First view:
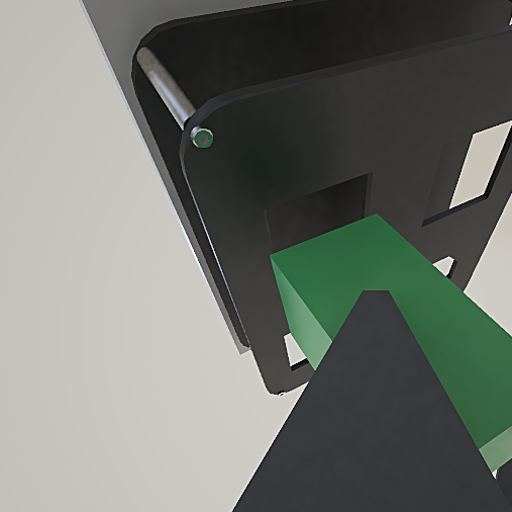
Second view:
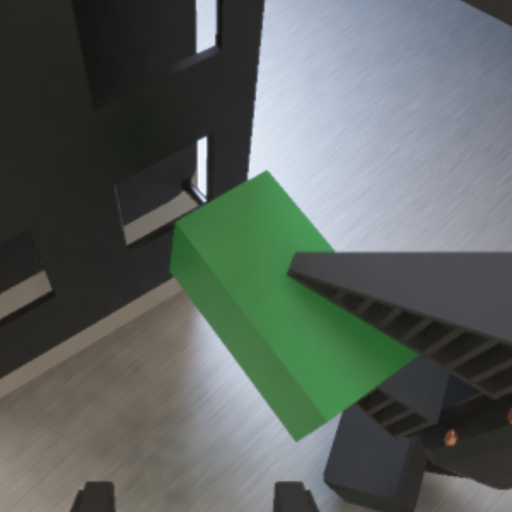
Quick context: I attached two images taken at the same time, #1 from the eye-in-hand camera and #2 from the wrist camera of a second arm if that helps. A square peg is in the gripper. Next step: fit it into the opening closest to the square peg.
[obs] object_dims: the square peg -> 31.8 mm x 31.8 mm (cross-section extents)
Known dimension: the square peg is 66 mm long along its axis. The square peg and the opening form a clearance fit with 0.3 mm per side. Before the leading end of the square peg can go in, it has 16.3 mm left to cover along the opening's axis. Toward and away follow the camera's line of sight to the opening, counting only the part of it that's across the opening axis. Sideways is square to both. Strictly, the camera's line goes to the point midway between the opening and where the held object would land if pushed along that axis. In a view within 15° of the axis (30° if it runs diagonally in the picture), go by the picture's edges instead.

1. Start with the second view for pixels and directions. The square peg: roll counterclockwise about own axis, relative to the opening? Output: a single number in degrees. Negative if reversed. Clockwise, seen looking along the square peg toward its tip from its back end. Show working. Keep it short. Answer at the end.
Across its tip, its midline runs from (172, 248) to (256, 198)
Matched to the opening, that would run from (172, 248) to (256, 198)
So it's rolled about 0°
Final answer: 0

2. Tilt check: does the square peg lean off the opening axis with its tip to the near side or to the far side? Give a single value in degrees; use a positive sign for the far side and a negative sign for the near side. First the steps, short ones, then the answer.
If it were straight, the square peg would be seen about 61° from end-on
It's seen about 71° from end-on
Its back end leans 71 - 61 = 10° to the far side, so its tip points to the near side
Final answer: -10

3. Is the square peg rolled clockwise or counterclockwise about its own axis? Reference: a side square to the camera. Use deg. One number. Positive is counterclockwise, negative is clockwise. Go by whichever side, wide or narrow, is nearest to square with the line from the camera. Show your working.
Across its tip, its midline runs from (172, 248) to (256, 198)
Square to the camera, that would run from (174, 255) to (257, 189)
So it's rolled about 23° clockwise
Final answer: -23

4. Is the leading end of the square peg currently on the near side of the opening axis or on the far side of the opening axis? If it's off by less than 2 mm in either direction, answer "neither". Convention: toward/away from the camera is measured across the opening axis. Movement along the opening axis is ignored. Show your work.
The second view: tip at (215, 222), opening at (168, 197)
The first view: tip at (331, 277), opening at (322, 234)
Let g be the gap along the axis, d the offset away from the second view's camera, and s the offset to the right in the second view
s ≈ 5.6 mm
In the second view it looks 15.0 mm out along the axis: 0.83 g + 0.55 d - 0.01 s = 15.0
In the first view it looks 11.2 mm out along the axis: 0.79 g - 0.61 d - 0.01 s = 11.2
Solving: g = 16.3 mm, d = 2.7 mm
Final answer: far side
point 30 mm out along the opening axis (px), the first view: (374, 303)
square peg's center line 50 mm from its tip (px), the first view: (438, 406)
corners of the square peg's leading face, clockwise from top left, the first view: (269, 255), (376, 213), (376, 294), (291, 334)
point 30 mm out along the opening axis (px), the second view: (225, 263)
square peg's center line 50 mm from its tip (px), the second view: (319, 355)
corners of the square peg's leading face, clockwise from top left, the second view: (175, 221), (267, 169), (248, 223), (169, 270)
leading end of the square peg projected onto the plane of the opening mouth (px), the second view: (185, 188)
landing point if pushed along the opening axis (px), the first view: (304, 240)
